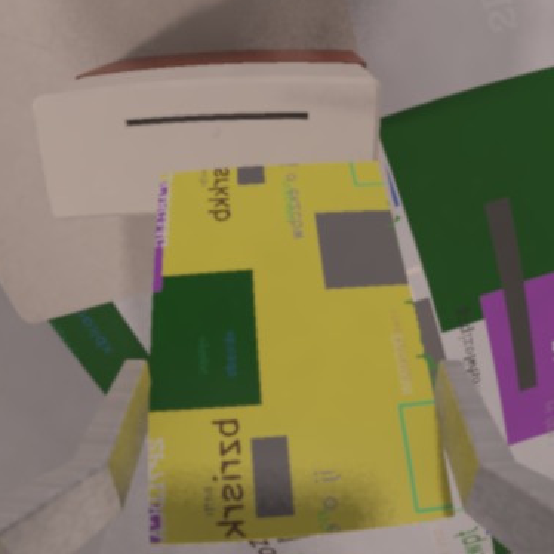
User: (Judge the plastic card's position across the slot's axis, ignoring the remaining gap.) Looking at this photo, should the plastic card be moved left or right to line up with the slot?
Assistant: It should be moved left.

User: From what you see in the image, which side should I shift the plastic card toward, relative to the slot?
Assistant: The left

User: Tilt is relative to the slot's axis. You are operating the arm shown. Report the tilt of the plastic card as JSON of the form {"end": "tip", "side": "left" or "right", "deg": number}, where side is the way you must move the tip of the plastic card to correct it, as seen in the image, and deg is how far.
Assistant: {"end": "tip", "side": "right", "deg": 5}

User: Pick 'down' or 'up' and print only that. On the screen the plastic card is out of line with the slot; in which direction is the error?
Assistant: down

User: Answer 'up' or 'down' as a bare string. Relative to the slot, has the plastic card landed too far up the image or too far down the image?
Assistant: down

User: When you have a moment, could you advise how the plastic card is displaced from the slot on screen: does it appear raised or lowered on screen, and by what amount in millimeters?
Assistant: Lowered, 6.3 mm

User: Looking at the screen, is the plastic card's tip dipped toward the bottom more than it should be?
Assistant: No
